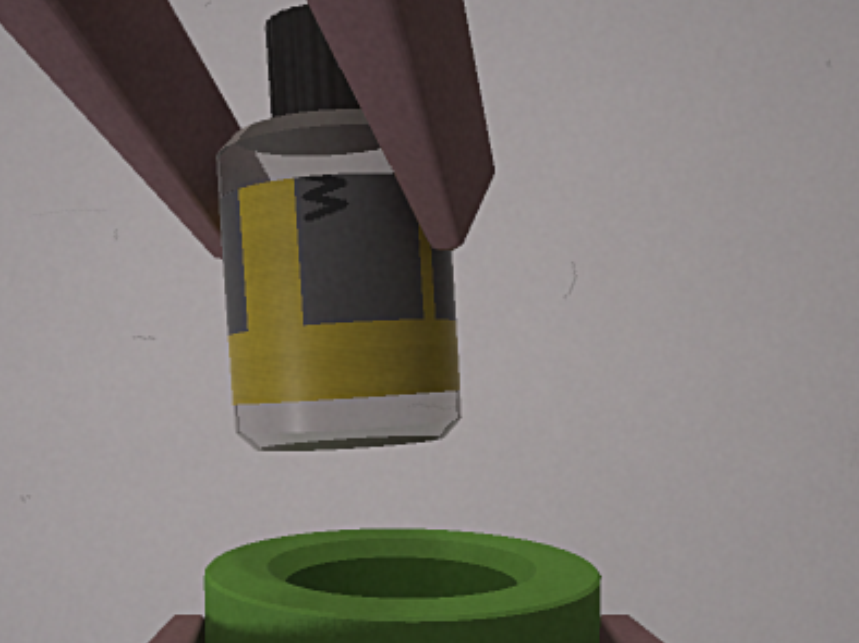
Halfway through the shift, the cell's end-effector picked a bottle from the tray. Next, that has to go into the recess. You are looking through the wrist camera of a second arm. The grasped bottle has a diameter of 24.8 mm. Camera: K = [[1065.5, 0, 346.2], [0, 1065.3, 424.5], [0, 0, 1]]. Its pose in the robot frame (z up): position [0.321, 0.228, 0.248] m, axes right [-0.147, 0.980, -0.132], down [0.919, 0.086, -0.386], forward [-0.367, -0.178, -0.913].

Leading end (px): (349, 443)
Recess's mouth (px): (400, 564)
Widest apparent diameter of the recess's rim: 233 px
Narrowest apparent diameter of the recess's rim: 52 px
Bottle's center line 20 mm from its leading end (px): (337, 260)
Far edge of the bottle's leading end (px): (352, 438)
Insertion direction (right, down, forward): [0.00, 1.00, 0.09]
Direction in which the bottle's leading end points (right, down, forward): [0.06, 1.00, 0.04]
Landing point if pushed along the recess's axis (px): (349, 570)
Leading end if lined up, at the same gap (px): (401, 440)
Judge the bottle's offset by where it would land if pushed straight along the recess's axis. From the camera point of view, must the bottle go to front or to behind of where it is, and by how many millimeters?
To behind, 3 mm
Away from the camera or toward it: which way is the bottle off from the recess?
toward
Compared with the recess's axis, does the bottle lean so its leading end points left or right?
Right
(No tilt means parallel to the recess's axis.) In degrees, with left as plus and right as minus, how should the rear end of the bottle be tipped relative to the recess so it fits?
-3.8°
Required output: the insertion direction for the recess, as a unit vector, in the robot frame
[0.88, 0.07, -0.47]
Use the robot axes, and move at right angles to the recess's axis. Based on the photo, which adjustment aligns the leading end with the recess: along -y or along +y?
+y
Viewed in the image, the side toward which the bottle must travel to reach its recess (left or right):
Right
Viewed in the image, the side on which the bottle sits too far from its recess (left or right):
Left
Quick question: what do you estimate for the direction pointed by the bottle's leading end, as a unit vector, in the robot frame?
[0.89, 0.14, -0.43]
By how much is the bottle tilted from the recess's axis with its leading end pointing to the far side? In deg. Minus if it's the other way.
-3.1
